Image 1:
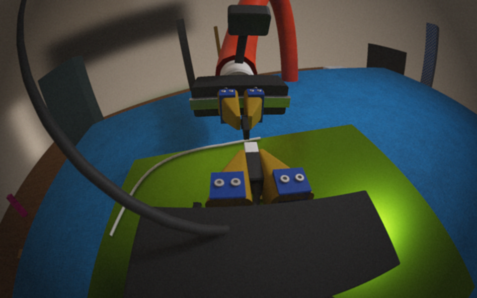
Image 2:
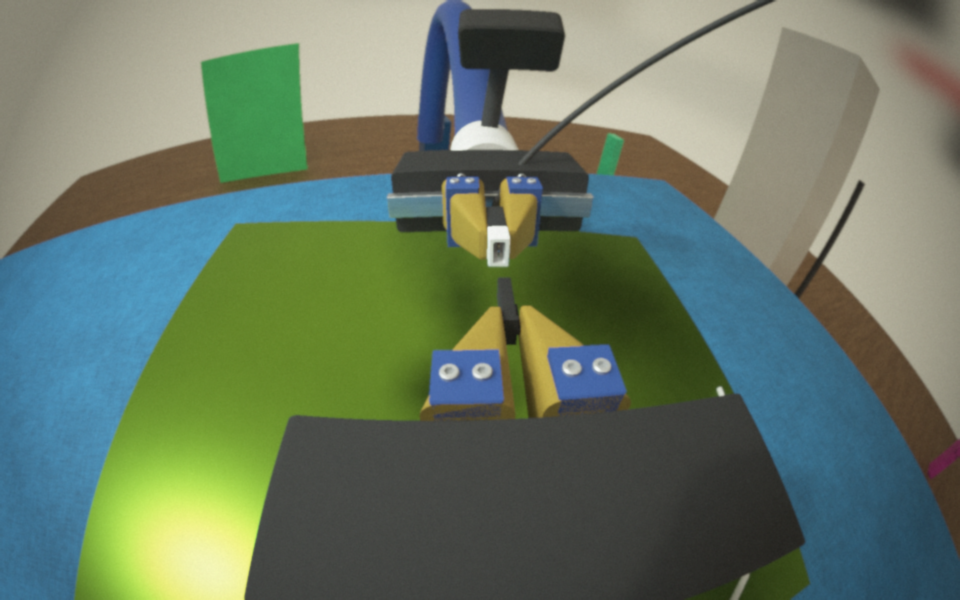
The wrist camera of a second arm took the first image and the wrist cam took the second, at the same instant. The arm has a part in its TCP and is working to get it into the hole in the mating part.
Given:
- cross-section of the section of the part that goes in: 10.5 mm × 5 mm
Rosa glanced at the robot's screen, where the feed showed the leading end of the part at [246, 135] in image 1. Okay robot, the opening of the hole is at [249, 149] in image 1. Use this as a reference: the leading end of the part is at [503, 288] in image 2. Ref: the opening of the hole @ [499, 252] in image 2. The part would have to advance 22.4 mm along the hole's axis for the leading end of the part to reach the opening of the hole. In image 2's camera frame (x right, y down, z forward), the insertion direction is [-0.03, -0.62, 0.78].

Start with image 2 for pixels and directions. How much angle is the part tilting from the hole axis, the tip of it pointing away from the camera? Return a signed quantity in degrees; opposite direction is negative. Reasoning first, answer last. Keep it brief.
If it were straight, the part would be seen about 37° from end-on
It's seen about 38° from end-on
Its back end leans 38 - 37 = 1° away from the camera, so its tip points toward the camera
Final answer: -1
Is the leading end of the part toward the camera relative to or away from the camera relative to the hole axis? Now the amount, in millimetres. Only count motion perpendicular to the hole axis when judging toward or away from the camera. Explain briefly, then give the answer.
Image 2: tip at [503, 288], hole at [499, 252]
Image 1: tip at [246, 135], hole at [249, 149]
Let g be the gap along the axis, d the offset away from image 2's camera, and s the offset to the right in image 2
s ≈ -0.2 mm
In image 2 it looks 13.9 mm out along the axis: 0.52 g + 0.85 d = 13.9
In image 1 it looks 12.6 mm out along the axis: 0.64 g - 0.73 d + 0.24 s = 12.6
Solving: g = 22.6 mm, d = 2.5 mm
Final answer: Away, 2.5 mm
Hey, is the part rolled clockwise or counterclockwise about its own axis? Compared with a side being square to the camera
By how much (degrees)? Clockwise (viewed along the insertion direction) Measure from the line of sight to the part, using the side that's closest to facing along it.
Clockwise, 8 deg
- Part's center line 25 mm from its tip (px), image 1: [244, 120]
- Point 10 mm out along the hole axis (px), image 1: [248, 141]
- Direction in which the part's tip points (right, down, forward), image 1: [0.05, 0.62, -0.78]
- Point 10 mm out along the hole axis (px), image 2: [500, 265]
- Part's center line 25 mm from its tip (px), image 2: [509, 332]
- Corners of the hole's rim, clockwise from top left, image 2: [493, 242], [505, 242], [504, 263], [492, 263]
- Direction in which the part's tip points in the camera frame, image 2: [-0.03, -0.63, 0.77]
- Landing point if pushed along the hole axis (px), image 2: [499, 257]
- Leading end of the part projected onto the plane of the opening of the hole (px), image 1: [249, 152]
